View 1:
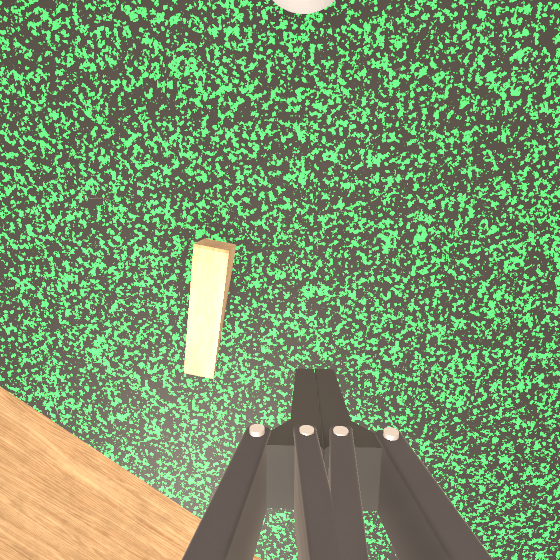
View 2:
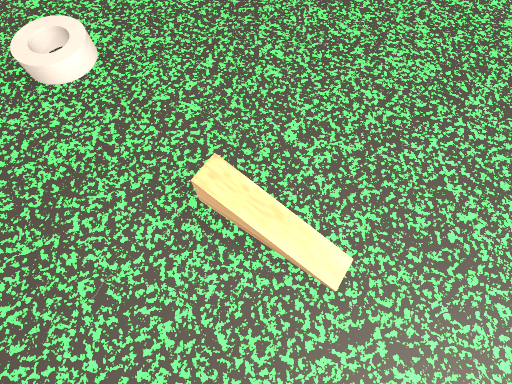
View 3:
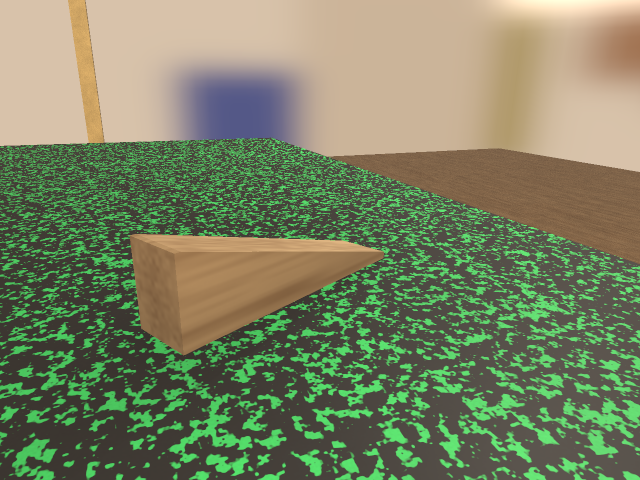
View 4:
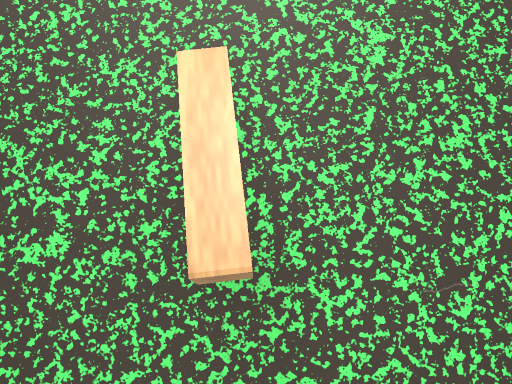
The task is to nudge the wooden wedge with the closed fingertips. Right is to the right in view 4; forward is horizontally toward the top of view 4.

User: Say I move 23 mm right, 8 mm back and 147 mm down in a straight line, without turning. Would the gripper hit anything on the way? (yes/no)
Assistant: yes
